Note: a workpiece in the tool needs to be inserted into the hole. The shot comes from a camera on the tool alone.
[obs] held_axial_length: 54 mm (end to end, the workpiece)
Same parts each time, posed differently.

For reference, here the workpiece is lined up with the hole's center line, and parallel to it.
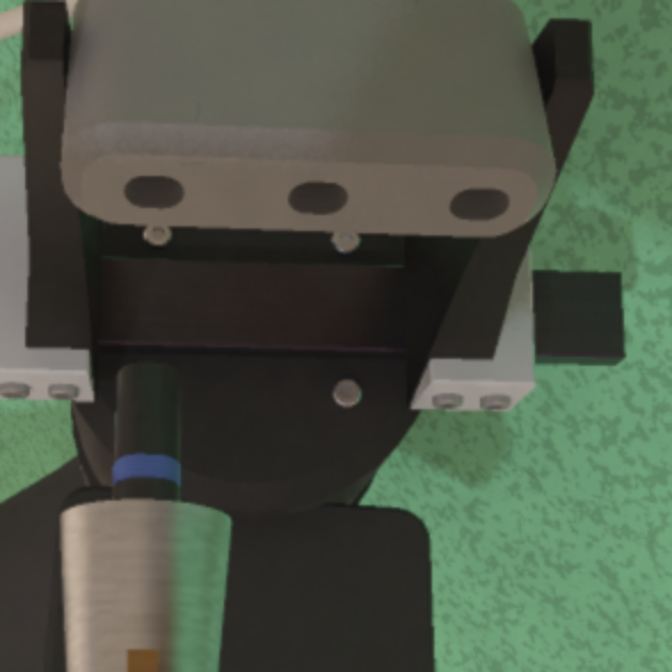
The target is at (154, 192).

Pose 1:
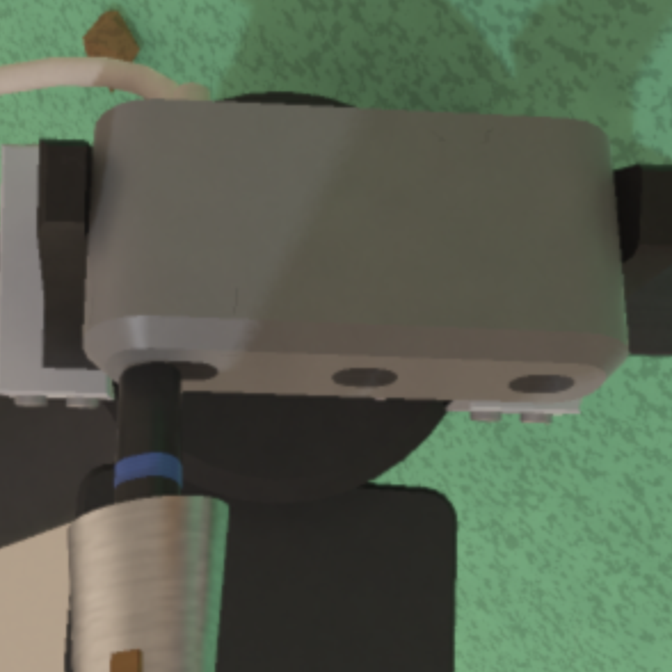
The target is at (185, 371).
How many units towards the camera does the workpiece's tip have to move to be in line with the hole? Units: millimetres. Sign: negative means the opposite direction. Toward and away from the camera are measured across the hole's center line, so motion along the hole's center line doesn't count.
-0.3
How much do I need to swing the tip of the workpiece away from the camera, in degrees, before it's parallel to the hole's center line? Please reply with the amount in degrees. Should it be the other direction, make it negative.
-14

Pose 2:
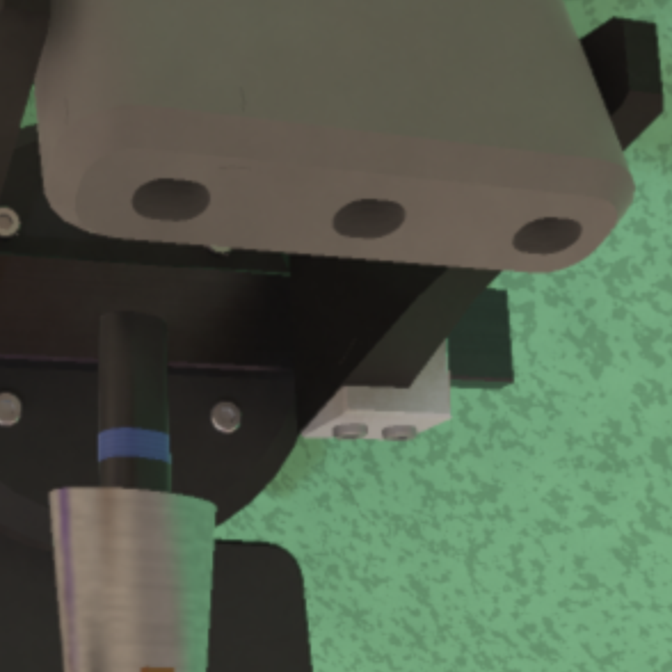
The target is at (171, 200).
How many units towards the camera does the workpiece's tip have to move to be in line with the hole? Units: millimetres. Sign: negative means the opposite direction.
11.0
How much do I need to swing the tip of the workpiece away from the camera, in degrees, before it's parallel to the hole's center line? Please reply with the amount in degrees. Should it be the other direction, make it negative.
15

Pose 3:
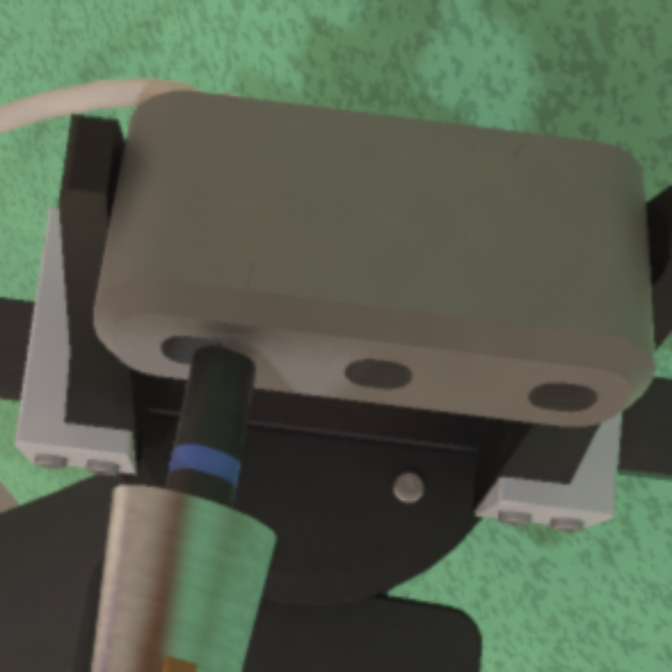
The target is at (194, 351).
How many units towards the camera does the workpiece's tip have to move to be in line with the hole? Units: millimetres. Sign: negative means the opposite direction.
-1.1
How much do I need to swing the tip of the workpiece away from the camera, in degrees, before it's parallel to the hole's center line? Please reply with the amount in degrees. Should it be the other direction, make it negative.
2

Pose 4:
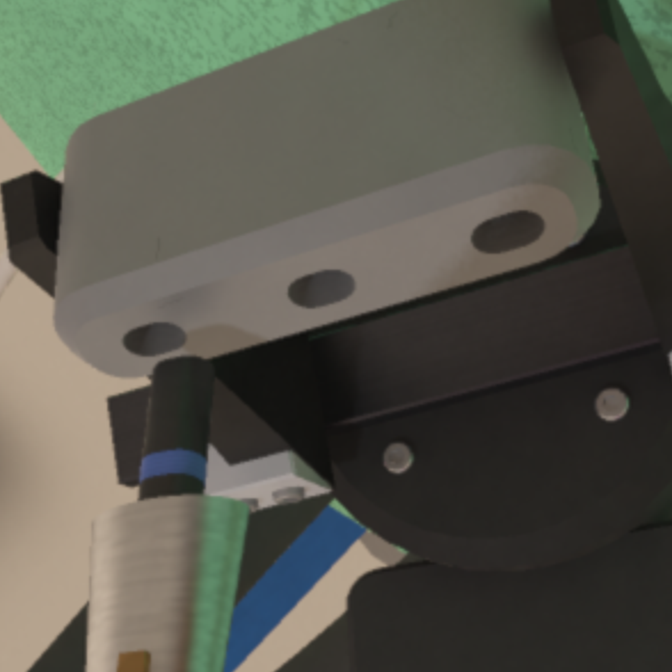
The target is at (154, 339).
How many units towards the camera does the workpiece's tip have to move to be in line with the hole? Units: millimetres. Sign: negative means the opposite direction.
-1.3
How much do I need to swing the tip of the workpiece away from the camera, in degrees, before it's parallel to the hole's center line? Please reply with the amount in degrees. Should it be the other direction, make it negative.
2

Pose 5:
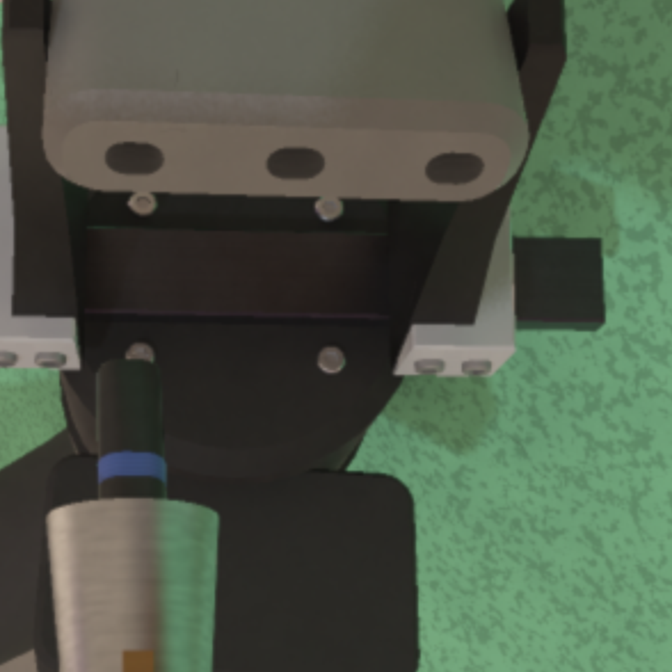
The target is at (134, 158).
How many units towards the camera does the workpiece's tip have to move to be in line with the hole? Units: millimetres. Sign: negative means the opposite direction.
-1.2

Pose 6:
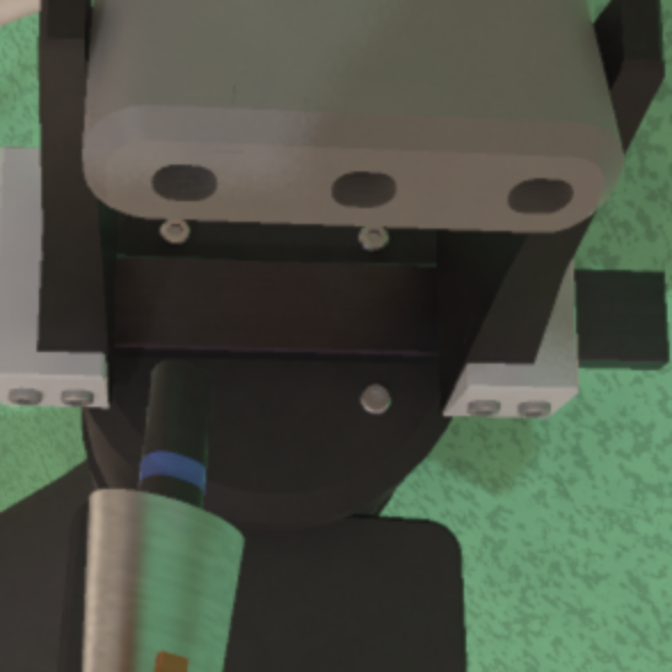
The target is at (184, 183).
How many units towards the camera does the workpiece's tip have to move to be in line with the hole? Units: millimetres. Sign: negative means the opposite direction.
8.9
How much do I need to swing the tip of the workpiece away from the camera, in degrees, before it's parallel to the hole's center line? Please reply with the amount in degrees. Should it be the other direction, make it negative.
0

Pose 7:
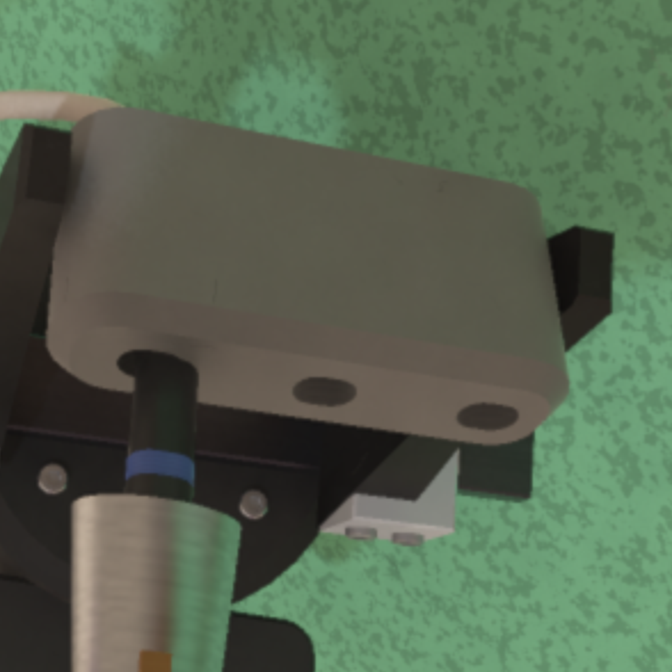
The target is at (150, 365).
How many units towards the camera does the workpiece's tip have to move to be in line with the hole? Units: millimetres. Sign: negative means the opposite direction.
0.4
